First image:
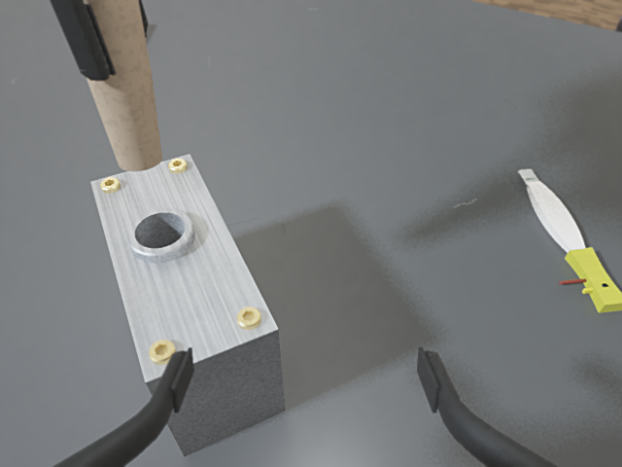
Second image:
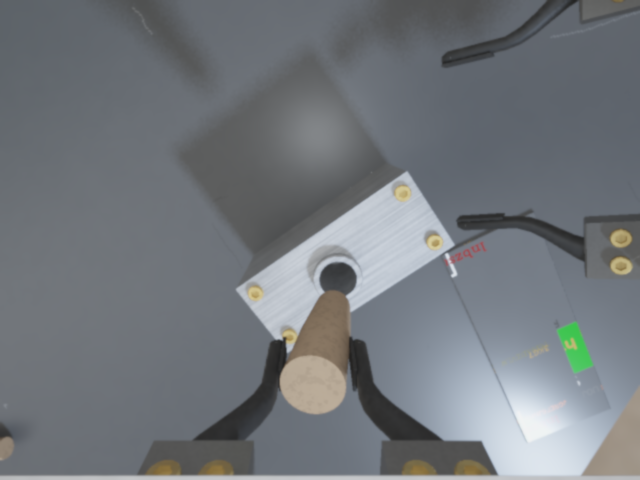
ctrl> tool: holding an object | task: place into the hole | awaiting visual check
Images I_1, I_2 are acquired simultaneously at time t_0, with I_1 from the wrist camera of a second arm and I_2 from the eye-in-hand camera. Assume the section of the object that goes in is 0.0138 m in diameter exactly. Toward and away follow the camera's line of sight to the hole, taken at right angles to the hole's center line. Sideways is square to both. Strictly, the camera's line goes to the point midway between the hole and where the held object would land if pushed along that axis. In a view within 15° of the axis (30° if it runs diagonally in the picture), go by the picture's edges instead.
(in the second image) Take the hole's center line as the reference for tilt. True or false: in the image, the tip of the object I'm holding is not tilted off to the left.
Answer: True
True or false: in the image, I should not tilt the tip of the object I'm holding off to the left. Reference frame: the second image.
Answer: False
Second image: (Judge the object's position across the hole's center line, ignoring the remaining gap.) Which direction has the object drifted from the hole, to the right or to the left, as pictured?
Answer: It has drifted to the left.
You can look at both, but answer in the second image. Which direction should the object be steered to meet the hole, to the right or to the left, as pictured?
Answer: It should be steered to the right.
